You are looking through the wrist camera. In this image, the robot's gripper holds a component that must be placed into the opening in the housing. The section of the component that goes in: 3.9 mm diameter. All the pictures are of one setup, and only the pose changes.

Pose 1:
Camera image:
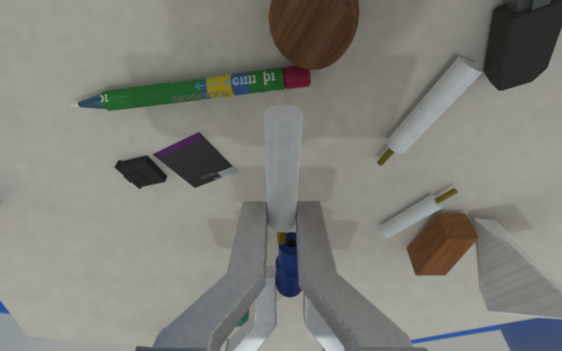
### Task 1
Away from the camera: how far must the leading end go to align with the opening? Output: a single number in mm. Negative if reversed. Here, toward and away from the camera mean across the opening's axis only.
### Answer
-1

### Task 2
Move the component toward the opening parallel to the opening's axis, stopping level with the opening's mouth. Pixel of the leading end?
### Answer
x=281, y=241

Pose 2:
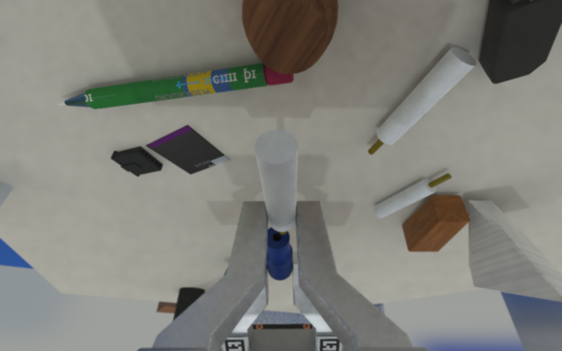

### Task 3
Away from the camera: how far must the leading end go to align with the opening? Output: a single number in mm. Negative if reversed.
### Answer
-1

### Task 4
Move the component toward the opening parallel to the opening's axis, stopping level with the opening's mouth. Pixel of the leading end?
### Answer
x=283, y=234

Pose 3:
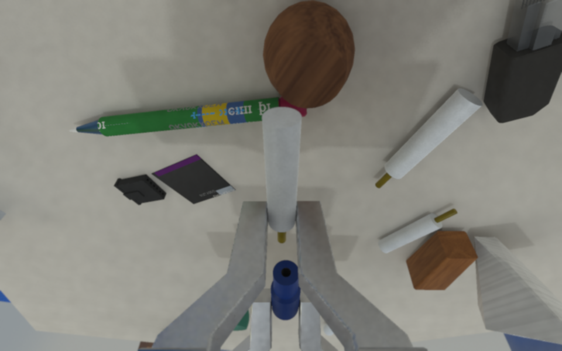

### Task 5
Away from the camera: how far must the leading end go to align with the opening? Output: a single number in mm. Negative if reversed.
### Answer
-11

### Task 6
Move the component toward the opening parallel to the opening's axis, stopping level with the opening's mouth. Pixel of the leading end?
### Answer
x=281, y=251

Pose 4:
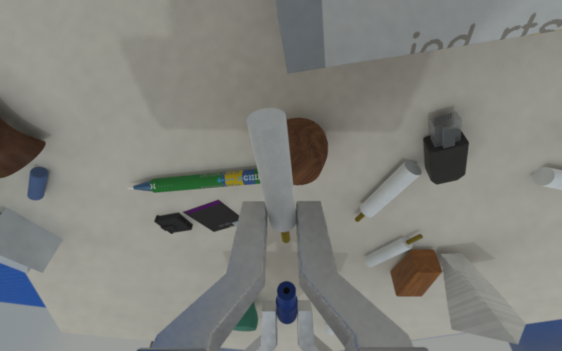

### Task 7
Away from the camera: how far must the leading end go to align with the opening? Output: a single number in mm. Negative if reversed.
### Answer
3

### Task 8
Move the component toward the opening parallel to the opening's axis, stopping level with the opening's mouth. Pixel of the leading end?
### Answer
x=287, y=295

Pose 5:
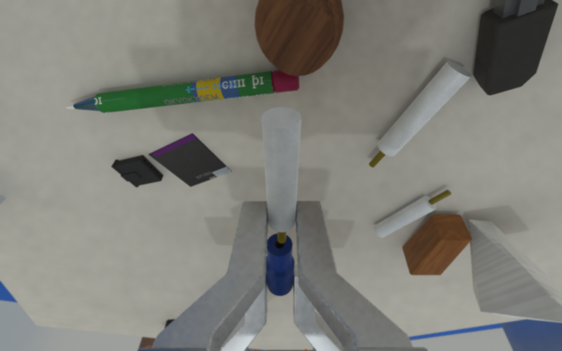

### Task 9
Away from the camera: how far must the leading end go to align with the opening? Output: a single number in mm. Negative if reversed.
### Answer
-1

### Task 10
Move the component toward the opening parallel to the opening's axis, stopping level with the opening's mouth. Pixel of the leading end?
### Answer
x=281, y=243
